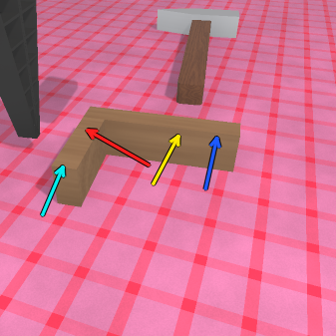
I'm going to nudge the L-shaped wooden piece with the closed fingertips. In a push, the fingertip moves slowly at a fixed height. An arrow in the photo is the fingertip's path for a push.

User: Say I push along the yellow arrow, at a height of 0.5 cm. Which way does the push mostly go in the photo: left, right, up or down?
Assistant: up

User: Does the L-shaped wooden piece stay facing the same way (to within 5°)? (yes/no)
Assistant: no
